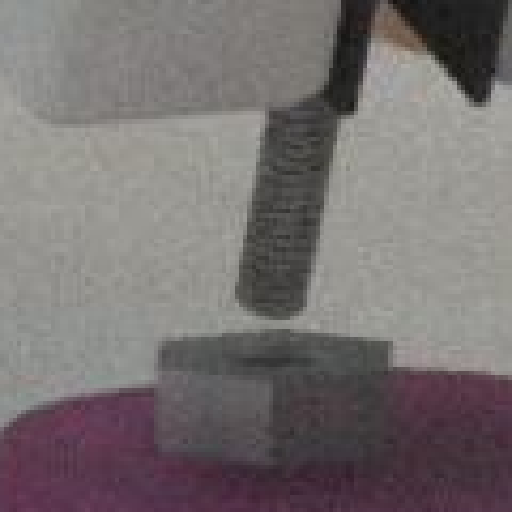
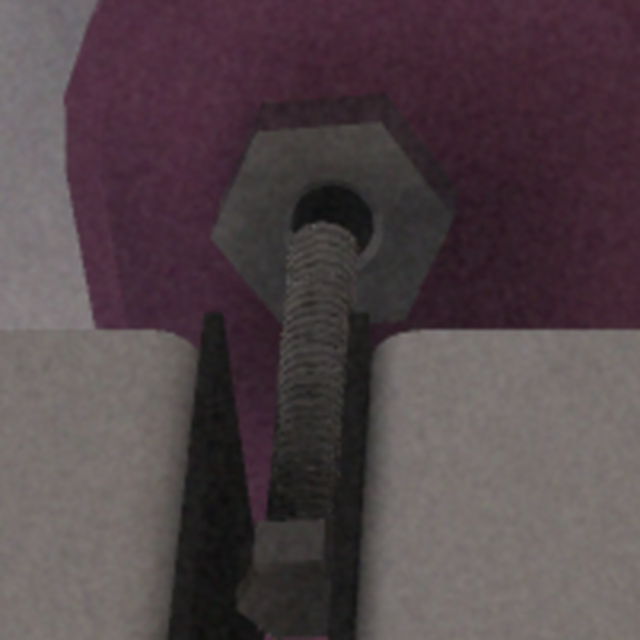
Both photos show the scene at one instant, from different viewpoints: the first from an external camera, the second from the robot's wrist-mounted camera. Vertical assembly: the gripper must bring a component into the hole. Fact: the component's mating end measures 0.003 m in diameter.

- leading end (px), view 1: (269, 302)
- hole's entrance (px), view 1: (274, 354)
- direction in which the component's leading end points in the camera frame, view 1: [-0.10, 0.77, 0.63]
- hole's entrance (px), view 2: (332, 228)
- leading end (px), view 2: (324, 245)
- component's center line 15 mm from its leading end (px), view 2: (303, 514)
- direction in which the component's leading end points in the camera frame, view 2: [0.00, -0.80, 0.61]
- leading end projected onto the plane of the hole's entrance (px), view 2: (327, 226)
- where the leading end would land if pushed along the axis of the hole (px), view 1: (269, 354)
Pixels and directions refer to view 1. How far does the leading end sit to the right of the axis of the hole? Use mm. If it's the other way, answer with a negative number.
-0.2
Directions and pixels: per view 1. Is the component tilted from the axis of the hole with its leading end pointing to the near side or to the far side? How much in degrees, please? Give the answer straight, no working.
far side, 19°
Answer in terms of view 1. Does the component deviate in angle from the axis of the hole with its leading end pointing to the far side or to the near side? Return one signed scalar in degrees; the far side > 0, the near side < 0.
+19
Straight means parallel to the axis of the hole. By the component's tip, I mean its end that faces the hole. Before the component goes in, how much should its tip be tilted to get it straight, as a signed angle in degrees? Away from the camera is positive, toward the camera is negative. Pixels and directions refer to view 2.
+21°
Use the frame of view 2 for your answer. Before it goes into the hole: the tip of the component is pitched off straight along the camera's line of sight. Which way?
Toward the lens
